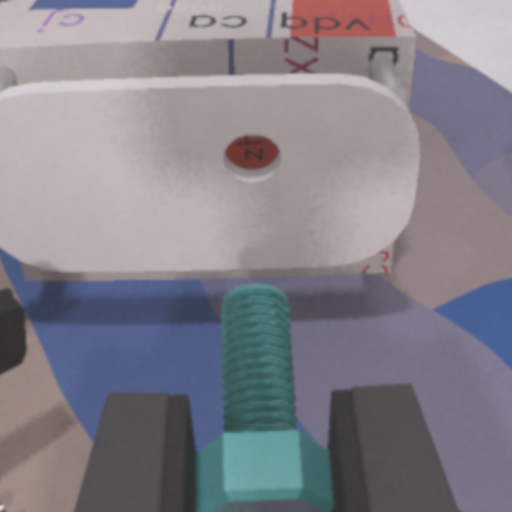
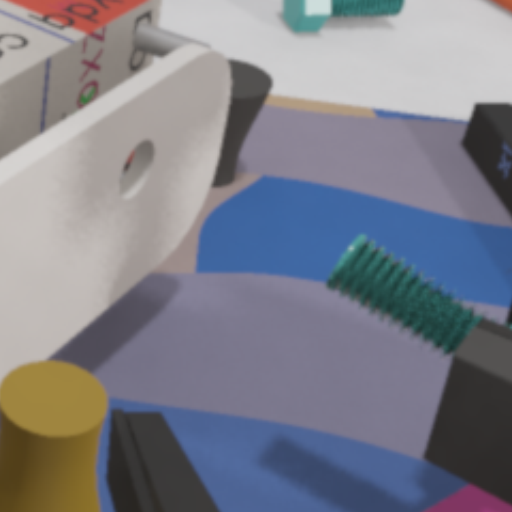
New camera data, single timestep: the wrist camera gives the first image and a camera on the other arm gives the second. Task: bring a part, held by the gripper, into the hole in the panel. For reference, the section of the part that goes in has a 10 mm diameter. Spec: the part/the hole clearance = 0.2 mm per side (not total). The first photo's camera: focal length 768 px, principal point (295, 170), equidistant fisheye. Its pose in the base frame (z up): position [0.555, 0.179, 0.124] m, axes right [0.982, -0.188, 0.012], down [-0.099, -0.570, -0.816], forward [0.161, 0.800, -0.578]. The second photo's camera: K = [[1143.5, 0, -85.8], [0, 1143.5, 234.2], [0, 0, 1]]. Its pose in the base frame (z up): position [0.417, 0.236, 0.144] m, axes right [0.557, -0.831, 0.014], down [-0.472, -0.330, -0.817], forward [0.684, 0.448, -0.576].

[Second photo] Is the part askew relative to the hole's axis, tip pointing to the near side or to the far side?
near side
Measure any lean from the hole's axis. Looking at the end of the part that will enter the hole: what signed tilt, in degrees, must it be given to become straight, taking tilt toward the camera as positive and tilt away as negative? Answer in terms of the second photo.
-6.9°
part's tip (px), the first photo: (255, 301)
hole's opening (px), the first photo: (252, 158)
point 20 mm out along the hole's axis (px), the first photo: (254, 229)
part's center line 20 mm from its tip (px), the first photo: (260, 427)
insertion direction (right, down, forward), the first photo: [-0.06, -0.58, 0.81]
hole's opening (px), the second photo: (137, 169)
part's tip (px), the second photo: (343, 260)
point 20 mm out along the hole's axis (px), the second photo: (247, 215)
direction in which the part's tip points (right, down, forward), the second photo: [-0.74, -0.54, 0.40]
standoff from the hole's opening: 35.8 mm
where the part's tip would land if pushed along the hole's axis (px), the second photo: (135, 173)
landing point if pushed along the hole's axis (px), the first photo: (251, 161)
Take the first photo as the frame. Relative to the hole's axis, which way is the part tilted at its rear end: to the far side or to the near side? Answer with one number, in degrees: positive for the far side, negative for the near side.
11.6
